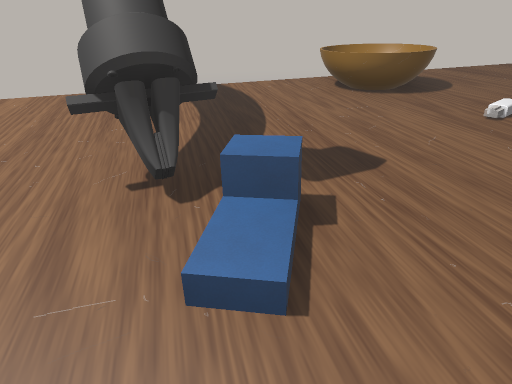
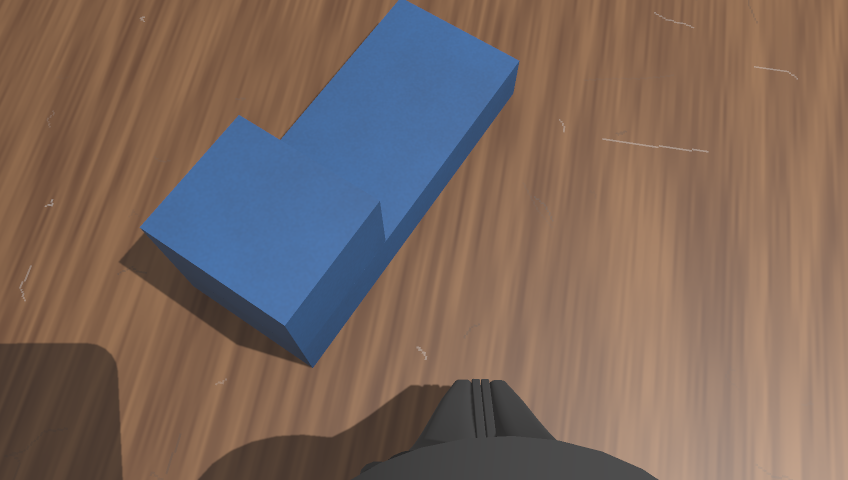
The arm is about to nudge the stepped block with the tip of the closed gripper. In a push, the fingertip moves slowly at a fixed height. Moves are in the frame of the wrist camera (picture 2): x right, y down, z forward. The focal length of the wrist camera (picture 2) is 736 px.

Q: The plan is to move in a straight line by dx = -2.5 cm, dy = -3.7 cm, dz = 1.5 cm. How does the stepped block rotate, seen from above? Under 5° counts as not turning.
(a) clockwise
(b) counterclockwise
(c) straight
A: c

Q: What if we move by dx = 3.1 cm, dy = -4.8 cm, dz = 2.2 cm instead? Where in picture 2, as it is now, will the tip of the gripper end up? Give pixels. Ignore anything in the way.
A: [602, 191]

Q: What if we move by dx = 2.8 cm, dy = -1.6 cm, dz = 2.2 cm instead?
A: [590, 323]

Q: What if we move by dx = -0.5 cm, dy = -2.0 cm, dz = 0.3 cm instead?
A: [452, 315]
